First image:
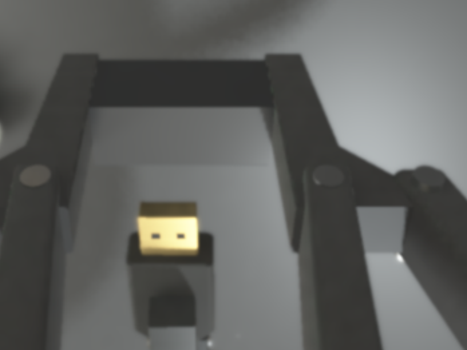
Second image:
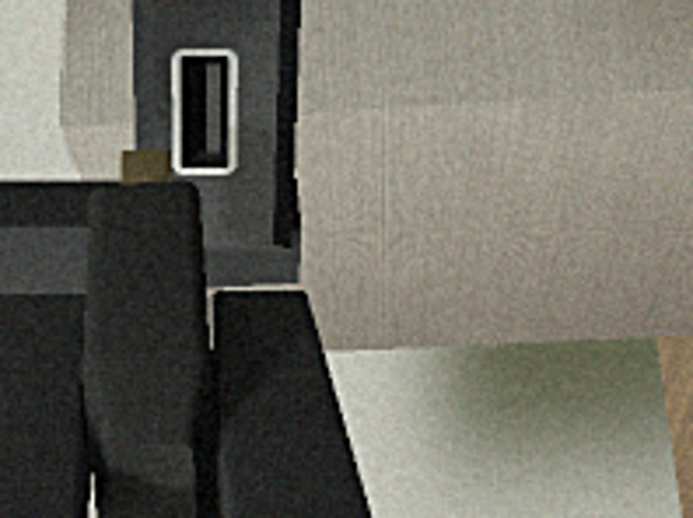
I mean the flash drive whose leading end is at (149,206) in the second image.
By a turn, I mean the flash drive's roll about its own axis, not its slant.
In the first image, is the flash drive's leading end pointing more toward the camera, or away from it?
Toward
